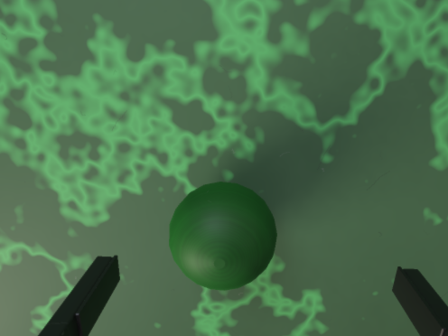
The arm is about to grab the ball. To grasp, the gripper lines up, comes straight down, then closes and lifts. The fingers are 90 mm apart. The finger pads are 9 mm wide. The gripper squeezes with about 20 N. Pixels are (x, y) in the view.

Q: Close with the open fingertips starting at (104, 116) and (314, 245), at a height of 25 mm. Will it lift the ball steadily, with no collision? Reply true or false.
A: false
